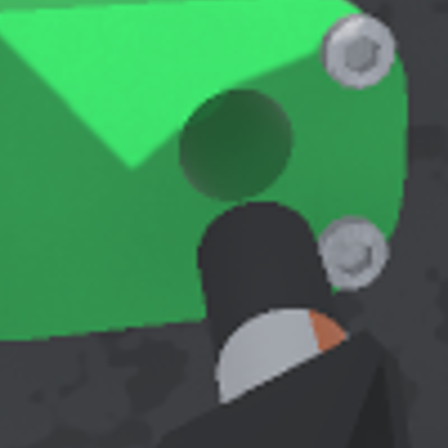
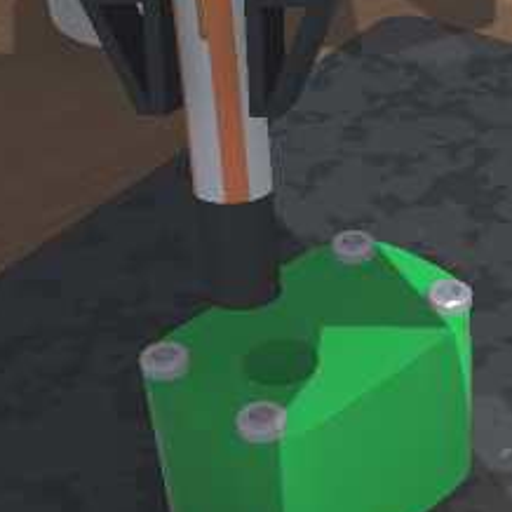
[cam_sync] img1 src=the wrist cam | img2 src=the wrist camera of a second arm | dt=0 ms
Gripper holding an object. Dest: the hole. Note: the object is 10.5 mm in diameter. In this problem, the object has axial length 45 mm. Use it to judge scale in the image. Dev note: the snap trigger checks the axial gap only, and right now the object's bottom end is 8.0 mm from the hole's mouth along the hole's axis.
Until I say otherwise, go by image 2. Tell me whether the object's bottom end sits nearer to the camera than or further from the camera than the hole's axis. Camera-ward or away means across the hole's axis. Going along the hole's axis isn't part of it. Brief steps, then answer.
Image 2: leading end at [244, 296], hole at [280, 361]
Image 1: leading end at [256, 250], hole at [236, 145]
Let g be the gap along the axis, d the offset away from image 2's camera, and s the offset to the right in image 2
s ≈ -3.9 mm
In image 2 it looks 9.7 mm out along the axis: 0.79 g + 0.62 d + 0.01 s = 9.7
In image 1 it looks -4.3 mm across the axis (right is positive): -0.96 d - 0.26 s = -4.3
Solving: g = 8.0 mm, d = 5.5 mm
Answer: Further

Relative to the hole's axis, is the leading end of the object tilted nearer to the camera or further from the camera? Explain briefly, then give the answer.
If it were straight, the object would be seen about 55° from end-on
It's seen about 66° from end-on
Its rear end leans 66 - 55 = 11° further from the camera, so its leading end points nearer to the camera
Answer: Nearer

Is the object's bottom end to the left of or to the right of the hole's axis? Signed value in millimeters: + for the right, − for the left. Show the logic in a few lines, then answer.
Leading end at [244, 296], hole at [280, 361]
Gap along the axis ≈ 8.0 mm
Pushed straight in, it lands at [250, 341]
Its miss has a component of 27.3 px to the left
Scale that way ≈ 7.07 px/mm
Offset = 27.3 / 7.07 = 3.9 mm
Answer: -3.9

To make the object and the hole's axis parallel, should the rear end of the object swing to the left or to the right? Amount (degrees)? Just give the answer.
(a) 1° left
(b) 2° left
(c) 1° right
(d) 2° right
b
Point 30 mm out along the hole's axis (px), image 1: [353, 294]
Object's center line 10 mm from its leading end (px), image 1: [274, 320]
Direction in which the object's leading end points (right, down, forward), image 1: [-0.10, -0.36, 0.93]
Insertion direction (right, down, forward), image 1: [-0.25, -0.22, 0.94]
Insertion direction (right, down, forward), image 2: [-0.01, 0.74, 0.67]
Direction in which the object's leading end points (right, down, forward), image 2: [0.00, 0.86, 0.51]
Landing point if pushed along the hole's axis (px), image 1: [231, 214]

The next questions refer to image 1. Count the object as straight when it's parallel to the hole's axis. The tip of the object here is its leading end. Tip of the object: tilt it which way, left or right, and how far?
8° to the left

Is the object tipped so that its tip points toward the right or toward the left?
Its tip points toward the right.
